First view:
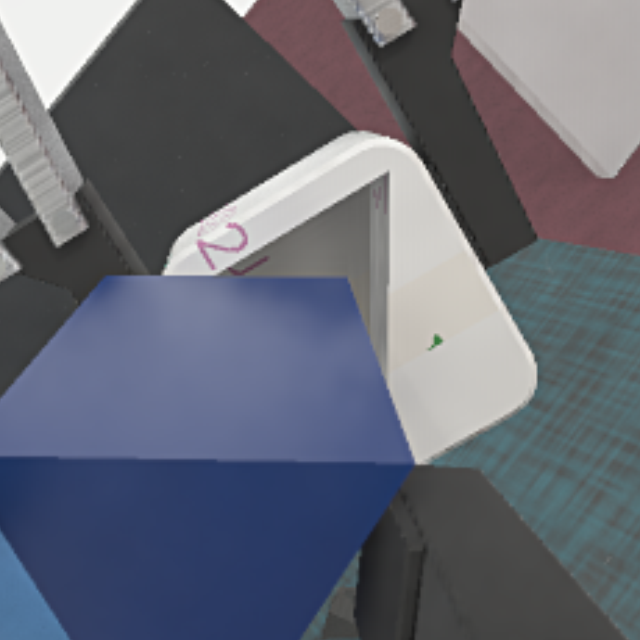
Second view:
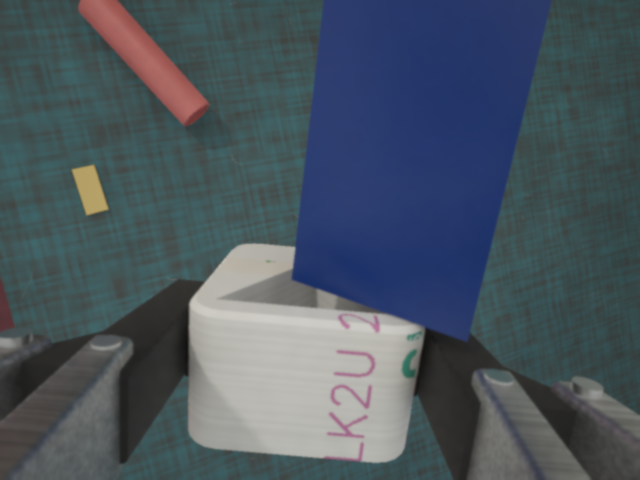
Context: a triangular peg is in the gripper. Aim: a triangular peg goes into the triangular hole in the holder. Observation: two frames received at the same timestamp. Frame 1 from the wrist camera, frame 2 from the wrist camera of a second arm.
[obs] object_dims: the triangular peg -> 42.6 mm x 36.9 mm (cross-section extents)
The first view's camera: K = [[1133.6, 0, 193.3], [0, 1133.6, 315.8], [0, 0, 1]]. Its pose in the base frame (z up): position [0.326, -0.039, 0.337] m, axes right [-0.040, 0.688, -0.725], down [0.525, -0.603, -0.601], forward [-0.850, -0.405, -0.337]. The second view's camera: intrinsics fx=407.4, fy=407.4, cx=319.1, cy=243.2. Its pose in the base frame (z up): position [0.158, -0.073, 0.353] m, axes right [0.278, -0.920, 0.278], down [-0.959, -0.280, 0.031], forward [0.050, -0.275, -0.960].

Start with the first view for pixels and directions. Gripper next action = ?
Swing the triangular peg's rear end 2° right, pivoting on its tip. Twist it 31° counterclockwise, as seen from its rear end. Shift the triangular peg 16 mm right and 9 mm up in the image. Then guide it straight in.
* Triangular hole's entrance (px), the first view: (318, 294)
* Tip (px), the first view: (225, 344)
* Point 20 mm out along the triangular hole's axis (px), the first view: (327, 316)
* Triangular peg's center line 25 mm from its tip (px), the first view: (218, 380)
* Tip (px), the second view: (390, 292)
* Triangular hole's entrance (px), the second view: (314, 287)
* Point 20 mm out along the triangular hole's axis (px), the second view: (322, 208)
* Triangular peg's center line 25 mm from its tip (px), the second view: (409, 192)
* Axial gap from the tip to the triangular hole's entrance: 1 mm
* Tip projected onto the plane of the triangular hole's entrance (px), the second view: (390, 296)
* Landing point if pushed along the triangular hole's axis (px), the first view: (225, 343)
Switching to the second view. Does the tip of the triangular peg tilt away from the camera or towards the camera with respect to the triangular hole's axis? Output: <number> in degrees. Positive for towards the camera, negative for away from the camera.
-1
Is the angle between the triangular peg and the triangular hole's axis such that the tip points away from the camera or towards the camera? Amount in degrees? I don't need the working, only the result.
1° away
